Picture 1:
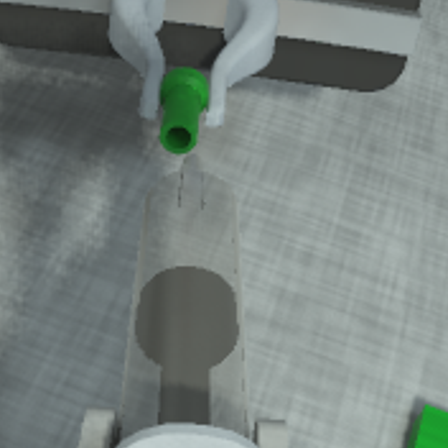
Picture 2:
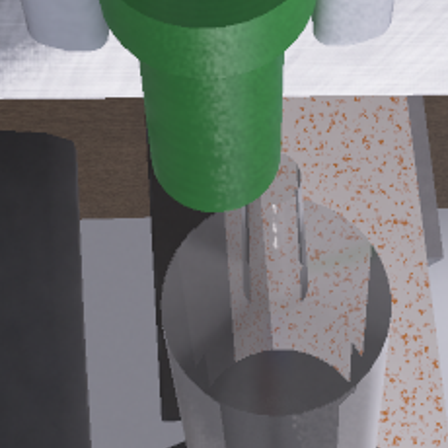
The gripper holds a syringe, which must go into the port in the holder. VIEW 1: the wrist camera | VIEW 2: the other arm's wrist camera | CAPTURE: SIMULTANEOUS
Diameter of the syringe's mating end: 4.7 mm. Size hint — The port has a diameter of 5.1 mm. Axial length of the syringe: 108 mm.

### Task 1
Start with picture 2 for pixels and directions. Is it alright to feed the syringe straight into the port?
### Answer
Not yet. Swing the syringe's tail end 3° further from the camera, pivoting on its tip. Shift the syringe 3.3 mm to the left and 1.5 mm nearer to the camera. Then guide it straight in.
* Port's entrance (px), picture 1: [178, 137]
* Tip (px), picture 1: [192, 162]
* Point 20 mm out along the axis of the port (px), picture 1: [171, 189]
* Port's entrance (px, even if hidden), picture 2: [216, 152]
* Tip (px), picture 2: [271, 177]
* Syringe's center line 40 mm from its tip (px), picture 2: [280, 401]
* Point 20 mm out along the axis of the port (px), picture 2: [222, 280]
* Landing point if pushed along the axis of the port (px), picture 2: [272, 129]
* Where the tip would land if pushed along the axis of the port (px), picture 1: [194, 146]
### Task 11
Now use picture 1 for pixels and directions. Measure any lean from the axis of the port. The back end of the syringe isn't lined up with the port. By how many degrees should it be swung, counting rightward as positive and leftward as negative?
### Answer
-2°
